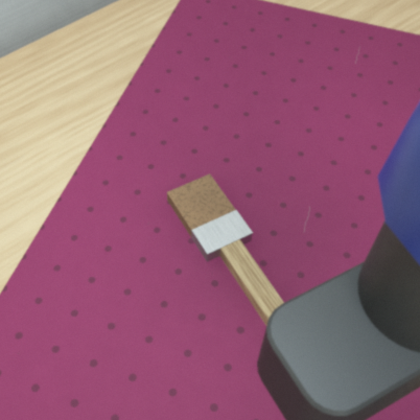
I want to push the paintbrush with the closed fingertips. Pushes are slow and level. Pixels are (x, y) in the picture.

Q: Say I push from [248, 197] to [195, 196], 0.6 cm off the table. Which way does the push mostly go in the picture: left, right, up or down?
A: left

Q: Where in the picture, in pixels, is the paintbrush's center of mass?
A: [235, 255]

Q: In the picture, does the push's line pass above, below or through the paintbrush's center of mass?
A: Above it

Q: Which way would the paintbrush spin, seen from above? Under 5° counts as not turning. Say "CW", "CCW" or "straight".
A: CCW
